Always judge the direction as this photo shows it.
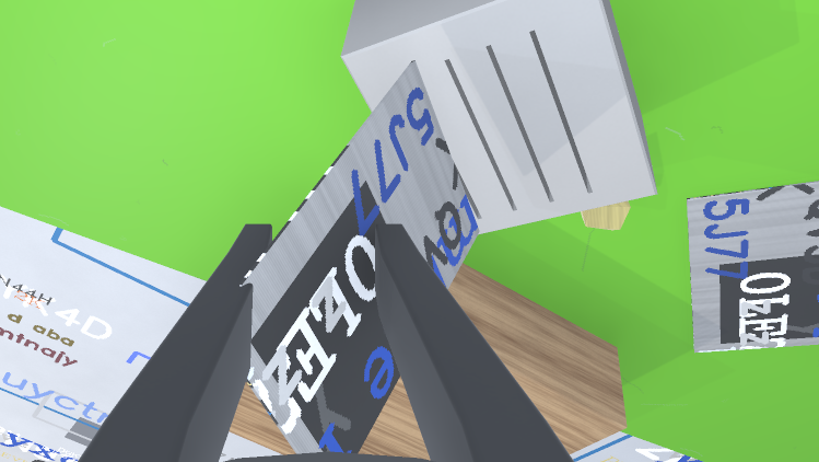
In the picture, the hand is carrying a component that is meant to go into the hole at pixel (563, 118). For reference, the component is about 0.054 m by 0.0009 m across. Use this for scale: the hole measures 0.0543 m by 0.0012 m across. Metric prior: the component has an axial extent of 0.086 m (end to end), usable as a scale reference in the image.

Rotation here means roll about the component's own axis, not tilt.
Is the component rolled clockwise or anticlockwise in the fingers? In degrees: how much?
anticlockwise, 27°

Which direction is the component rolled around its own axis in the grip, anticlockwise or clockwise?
anticlockwise
